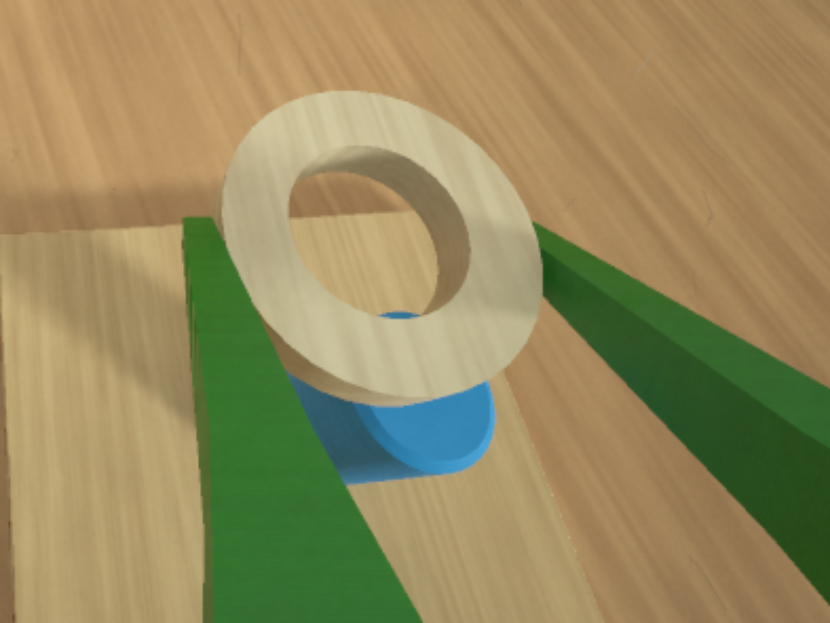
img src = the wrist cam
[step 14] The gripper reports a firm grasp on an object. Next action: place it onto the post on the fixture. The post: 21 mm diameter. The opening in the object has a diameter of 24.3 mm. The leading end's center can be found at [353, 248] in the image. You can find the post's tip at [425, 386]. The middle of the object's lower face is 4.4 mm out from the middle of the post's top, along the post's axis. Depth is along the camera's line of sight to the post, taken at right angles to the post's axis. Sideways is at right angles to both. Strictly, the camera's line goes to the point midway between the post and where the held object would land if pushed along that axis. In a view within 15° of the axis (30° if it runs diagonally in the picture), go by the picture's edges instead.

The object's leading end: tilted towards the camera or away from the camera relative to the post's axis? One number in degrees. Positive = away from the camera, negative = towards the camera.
5.5
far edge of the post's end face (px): [473, 359]
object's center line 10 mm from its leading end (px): [377, 226]
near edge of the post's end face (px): [375, 415]
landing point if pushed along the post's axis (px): [341, 257]
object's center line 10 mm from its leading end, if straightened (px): [383, 225]
